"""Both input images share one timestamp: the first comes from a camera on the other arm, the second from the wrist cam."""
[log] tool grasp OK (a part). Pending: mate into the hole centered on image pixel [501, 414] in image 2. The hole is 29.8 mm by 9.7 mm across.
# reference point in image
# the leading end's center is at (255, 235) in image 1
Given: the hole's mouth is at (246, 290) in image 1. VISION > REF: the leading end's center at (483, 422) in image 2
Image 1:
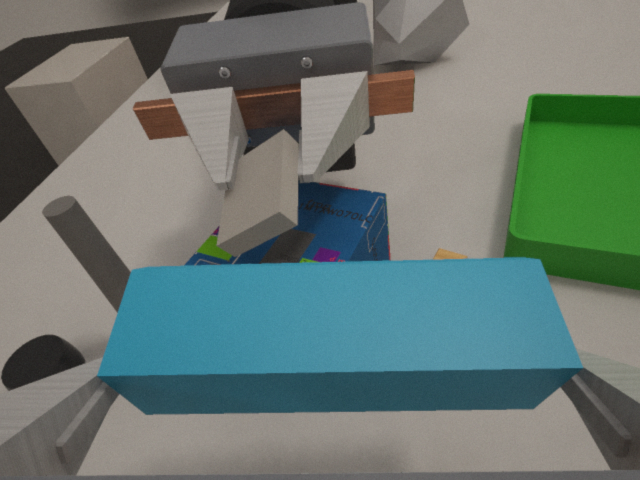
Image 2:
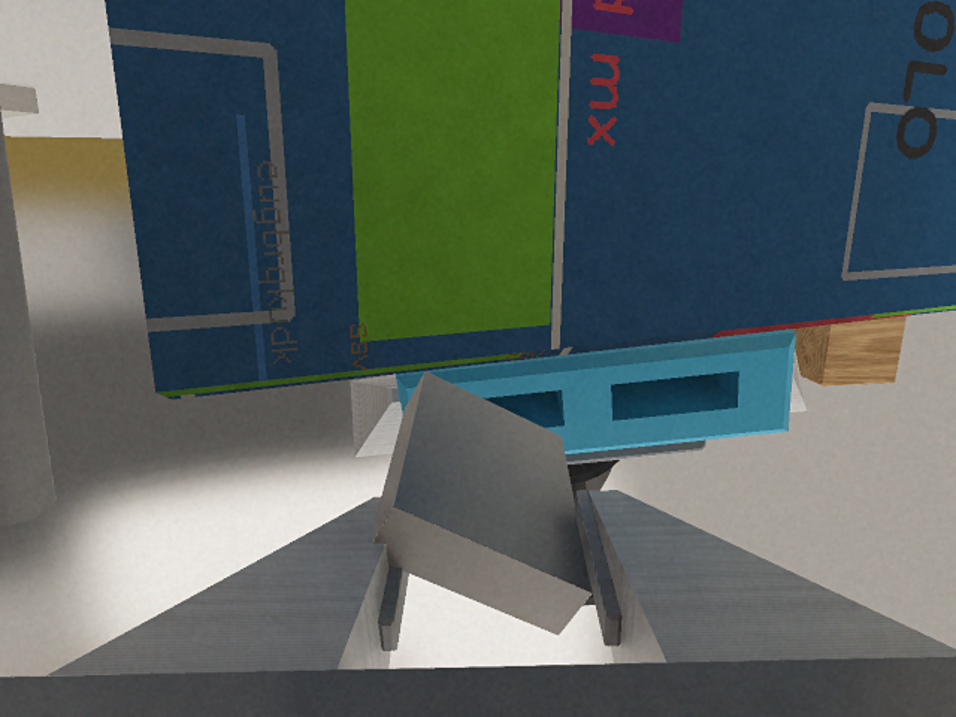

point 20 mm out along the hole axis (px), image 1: (253, 231)
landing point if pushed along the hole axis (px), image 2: (483, 360)
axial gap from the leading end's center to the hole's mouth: 30 mm
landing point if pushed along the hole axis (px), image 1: (246, 316)
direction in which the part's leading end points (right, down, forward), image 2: [0.02, -0.40, 0.92]
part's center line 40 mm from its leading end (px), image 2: (480, 574)
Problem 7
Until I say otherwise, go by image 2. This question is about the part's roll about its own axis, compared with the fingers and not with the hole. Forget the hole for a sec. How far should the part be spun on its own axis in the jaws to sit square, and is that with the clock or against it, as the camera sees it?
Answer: 30 degrees against the clock
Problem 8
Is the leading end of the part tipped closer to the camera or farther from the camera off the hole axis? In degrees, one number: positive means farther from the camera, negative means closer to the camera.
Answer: -1
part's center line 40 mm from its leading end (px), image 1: (263, 154)
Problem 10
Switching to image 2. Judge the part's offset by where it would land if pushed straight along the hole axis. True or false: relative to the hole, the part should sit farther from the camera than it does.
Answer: True
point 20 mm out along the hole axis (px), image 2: (504, 458)
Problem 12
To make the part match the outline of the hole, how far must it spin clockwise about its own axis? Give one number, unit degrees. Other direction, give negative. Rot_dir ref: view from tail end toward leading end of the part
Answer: -35
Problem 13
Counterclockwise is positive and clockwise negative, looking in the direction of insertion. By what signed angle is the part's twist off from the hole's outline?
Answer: -35°
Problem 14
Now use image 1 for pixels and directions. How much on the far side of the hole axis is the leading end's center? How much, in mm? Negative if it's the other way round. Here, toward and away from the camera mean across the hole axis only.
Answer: +15
